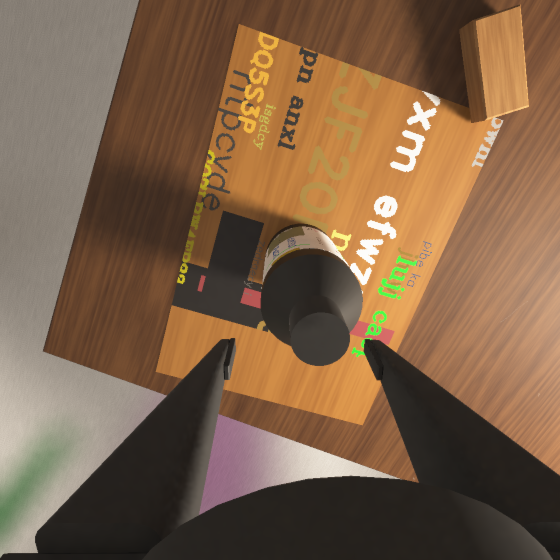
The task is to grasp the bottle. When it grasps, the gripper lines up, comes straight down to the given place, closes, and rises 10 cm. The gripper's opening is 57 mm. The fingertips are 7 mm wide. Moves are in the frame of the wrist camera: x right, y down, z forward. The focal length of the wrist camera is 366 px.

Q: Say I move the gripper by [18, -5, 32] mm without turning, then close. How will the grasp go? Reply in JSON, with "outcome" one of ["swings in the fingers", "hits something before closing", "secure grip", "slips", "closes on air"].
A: {"outcome": "secure grip"}

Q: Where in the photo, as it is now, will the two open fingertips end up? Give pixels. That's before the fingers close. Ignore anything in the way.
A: [277, 323] and [383, 324]

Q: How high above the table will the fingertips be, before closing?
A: 126 mm

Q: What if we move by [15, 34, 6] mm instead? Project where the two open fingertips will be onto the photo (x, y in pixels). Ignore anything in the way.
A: [270, 415] and [393, 415]

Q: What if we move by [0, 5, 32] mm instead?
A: [243, 342] and [350, 343]

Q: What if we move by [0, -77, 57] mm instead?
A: [247, 199] and [342, 200]

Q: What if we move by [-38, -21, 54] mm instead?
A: [182, 292] and [279, 293]

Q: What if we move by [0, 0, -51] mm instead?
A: [215, 373] and [400, 374]

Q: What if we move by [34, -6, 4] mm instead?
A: [311, 329] and [435, 330]

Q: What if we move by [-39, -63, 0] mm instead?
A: [146, 201] and [275, 202]
